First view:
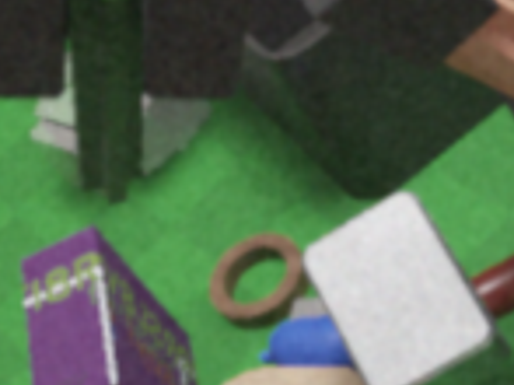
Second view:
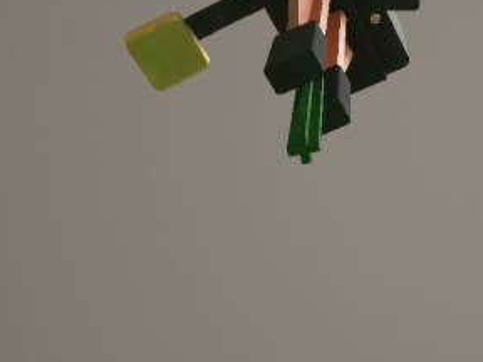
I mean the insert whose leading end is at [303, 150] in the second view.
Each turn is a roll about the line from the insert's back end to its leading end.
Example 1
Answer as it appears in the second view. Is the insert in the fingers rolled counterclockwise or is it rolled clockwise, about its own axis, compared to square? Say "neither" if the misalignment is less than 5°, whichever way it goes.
Clockwise
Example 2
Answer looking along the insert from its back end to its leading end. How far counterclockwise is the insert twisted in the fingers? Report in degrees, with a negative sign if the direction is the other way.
16
